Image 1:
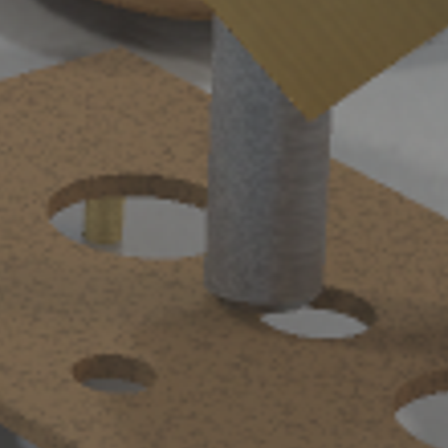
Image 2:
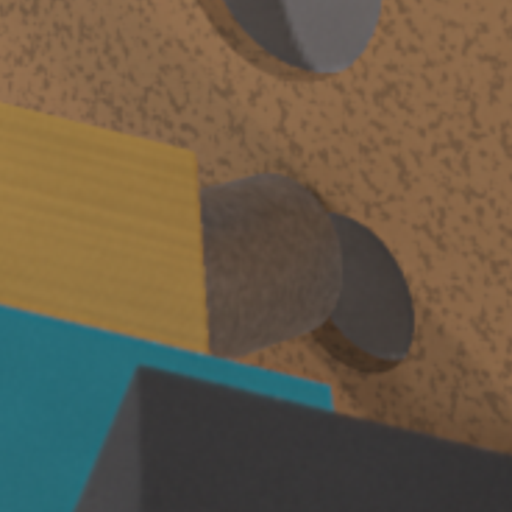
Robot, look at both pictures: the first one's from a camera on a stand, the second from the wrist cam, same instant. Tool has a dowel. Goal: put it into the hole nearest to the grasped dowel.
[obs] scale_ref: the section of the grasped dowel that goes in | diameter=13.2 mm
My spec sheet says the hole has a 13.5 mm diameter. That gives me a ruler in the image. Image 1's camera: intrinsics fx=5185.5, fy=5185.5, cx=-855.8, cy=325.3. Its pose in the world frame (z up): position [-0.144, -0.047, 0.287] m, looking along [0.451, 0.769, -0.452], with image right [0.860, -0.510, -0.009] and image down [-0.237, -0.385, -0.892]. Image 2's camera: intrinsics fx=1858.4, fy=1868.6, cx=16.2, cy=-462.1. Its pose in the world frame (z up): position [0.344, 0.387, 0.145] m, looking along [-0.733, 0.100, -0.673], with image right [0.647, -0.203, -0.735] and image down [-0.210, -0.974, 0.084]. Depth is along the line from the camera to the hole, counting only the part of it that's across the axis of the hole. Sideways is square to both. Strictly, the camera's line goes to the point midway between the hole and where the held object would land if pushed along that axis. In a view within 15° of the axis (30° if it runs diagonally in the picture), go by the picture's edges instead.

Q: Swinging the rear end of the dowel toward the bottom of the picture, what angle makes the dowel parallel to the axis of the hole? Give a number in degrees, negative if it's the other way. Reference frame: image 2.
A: 6

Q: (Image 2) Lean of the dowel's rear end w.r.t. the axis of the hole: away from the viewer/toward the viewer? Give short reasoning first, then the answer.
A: If it were straight, the dowel would be seen about 46° from end-on
It's seen about 39° from end-on
Its rear end leans 46 - 39 = 7° toward the viewer, so its leading end points away from the viewer
Answer: Toward

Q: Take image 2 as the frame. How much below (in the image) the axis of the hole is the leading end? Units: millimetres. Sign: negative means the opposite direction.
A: -5.2

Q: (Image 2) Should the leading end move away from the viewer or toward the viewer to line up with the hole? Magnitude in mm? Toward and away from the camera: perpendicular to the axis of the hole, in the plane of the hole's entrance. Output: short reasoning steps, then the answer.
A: Image 2: leading end at (291, 249), hole at (349, 292)
Image 1: leading end at (262, 301), hole at (315, 311)
Let g be the gap along the axis, d the offset away from image 2's camera, and s the offset downward in image 2
s ≈ -5.2 mm
In image 2 it looks 2.6 mm out along the axis: 0.71 g + 0.7 d + 0.01 s = 2.6
In image 1 it looks 0.5 mm out along the axis: 0.9 g - 0.41 d - 0.16 s = 0.5
Solving: g = 0.9 mm, d = 2.8 mm
Answer: 2.8 mm toward

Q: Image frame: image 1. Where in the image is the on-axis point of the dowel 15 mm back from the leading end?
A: (268, 172)

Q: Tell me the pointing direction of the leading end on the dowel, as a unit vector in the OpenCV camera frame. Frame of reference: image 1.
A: [0.02, 0.95, 0.30]

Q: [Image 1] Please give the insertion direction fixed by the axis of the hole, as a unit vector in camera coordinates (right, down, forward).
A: [0.01, 0.89, 0.45]

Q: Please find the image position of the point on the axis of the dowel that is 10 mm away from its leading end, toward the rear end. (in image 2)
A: (218, 272)

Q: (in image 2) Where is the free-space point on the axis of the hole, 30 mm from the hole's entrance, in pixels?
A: (101, 436)

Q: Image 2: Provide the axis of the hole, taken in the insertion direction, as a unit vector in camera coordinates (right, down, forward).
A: [0.74, -0.08, 0.67]

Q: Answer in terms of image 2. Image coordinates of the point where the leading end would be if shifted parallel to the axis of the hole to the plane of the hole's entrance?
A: (298, 245)

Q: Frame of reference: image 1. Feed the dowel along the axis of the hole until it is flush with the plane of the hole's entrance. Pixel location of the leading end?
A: (262, 308)

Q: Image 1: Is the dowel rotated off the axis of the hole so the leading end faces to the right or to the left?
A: Right

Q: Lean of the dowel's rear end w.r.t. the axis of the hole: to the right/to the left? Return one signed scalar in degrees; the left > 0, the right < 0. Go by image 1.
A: 3
